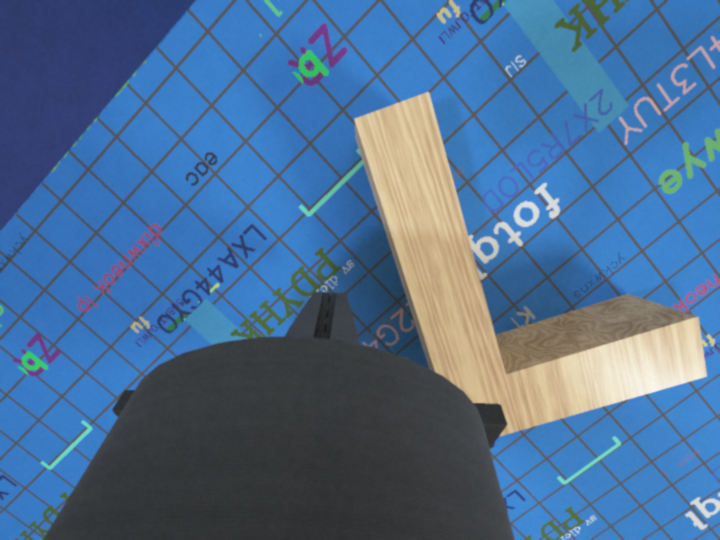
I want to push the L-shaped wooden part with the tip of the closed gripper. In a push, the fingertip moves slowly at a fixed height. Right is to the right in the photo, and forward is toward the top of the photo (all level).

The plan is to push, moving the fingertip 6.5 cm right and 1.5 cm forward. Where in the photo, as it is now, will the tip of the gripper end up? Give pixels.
(504, 259)

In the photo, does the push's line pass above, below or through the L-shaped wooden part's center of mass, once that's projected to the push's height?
Above it

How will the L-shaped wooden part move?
It slides, and turns clockwise by about 20° (seen from above).
